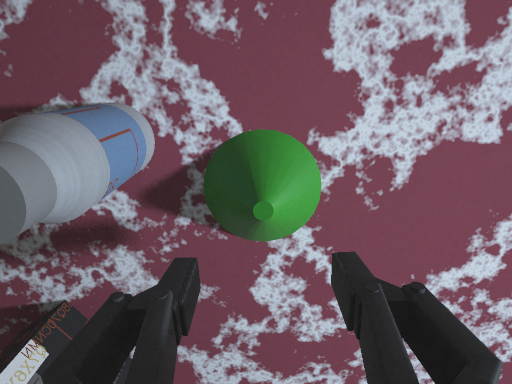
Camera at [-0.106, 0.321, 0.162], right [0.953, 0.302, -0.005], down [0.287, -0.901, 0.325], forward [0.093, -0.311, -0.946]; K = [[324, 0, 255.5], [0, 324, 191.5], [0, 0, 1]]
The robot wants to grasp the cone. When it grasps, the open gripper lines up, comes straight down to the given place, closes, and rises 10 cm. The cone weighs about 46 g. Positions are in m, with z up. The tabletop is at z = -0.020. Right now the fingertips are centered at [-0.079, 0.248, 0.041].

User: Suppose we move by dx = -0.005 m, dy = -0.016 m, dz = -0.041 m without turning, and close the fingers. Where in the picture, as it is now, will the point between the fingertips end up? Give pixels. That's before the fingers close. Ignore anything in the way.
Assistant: [246, 251]

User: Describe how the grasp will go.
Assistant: The fingers miss it, and close on air.
